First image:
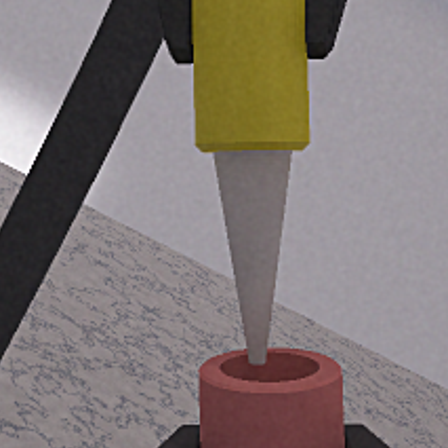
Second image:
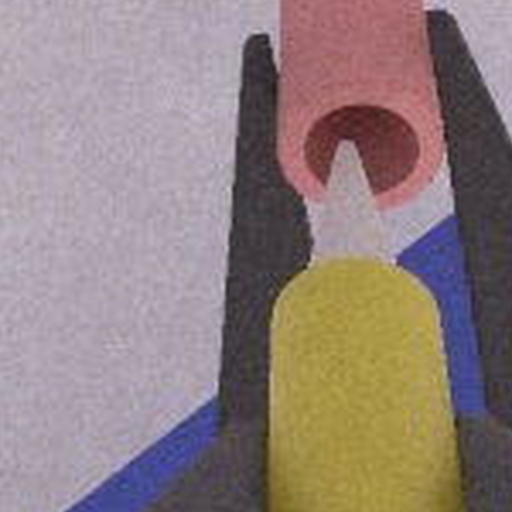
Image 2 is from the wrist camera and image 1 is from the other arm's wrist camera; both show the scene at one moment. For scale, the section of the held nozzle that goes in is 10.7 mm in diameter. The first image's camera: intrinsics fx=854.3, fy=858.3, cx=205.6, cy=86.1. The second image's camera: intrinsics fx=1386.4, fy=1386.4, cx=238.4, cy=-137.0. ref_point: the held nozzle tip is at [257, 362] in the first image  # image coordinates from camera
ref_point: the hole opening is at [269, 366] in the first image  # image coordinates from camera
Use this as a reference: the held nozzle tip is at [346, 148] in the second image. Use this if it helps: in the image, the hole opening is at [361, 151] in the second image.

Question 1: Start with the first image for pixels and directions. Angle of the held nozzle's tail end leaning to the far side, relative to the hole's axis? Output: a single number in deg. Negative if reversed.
4
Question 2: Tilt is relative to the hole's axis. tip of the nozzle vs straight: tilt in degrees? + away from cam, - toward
-4°
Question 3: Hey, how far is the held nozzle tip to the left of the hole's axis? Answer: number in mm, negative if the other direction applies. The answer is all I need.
1.6
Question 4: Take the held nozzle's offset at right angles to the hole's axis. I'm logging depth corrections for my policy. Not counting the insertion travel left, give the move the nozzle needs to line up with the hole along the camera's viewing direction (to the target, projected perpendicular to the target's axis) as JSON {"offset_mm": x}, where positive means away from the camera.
{"offset_mm": -0.8}
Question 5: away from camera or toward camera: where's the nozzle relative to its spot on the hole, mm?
away from camera, 0.8 mm
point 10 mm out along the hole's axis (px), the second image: [365, 212]
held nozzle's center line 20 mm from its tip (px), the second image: [352, 265]
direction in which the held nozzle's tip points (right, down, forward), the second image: [0.04, -0.38, 0.92]
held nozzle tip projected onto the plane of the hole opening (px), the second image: [346, 147]
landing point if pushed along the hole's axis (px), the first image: [257, 364]
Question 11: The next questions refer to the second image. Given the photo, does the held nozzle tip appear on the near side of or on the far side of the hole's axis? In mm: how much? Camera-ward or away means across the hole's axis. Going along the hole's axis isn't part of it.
0.7 mm to the near side
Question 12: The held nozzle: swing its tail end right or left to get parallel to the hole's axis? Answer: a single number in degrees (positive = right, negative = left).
0
